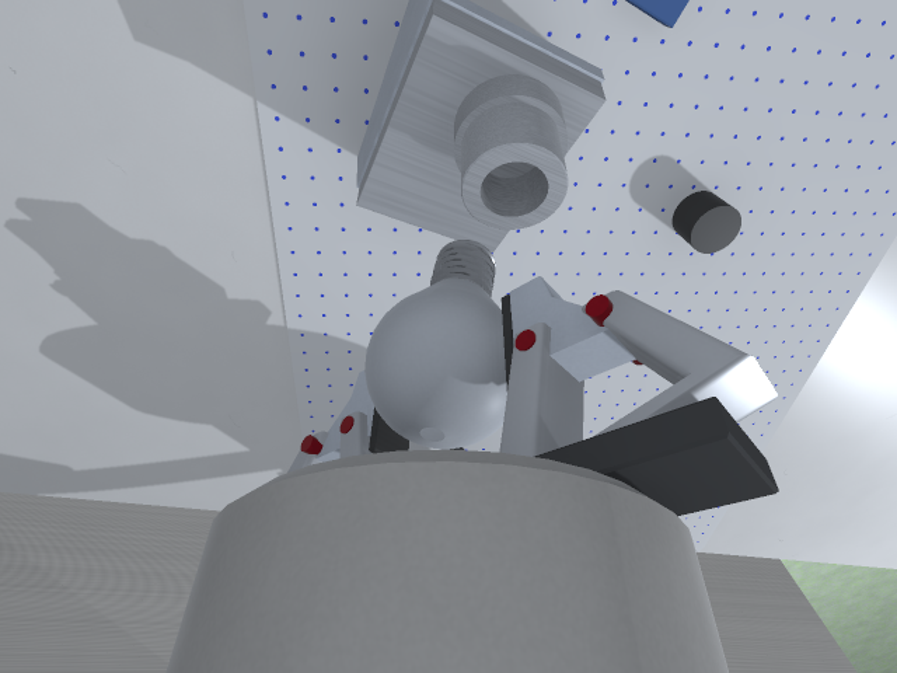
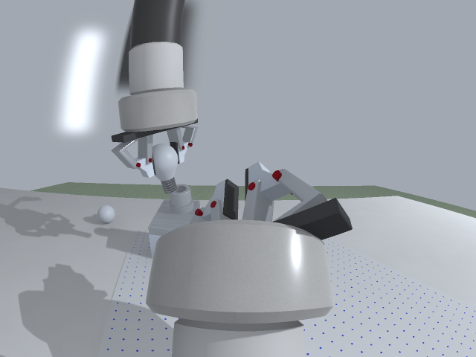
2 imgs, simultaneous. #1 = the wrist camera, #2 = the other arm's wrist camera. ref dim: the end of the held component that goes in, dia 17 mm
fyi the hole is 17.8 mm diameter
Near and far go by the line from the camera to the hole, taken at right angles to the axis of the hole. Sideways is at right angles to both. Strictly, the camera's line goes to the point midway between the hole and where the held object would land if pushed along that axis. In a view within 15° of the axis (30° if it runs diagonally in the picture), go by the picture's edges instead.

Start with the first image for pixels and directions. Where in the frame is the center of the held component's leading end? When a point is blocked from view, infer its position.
x=466, y=262

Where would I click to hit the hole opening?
x=514, y=190

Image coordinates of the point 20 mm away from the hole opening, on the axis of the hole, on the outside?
x=519, y=244

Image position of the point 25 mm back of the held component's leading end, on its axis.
x=453, y=325

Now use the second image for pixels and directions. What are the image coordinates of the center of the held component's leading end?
x=171, y=191

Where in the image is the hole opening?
x=179, y=189

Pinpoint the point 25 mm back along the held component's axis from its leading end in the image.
x=165, y=171

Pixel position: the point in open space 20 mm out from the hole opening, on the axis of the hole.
x=177, y=174

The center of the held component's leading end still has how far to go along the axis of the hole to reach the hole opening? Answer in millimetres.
8.8 mm

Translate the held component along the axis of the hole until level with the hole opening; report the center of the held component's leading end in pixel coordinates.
x=172, y=197

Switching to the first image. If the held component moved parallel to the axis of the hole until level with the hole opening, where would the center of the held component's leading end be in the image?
x=466, y=240

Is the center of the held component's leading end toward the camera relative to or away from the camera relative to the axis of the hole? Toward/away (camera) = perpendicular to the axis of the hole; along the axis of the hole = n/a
away

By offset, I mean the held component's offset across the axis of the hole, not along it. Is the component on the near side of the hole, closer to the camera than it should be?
No

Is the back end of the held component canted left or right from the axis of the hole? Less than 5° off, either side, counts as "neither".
left

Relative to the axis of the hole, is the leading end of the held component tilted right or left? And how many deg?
right, 7°

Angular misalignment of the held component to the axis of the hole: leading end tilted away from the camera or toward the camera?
away
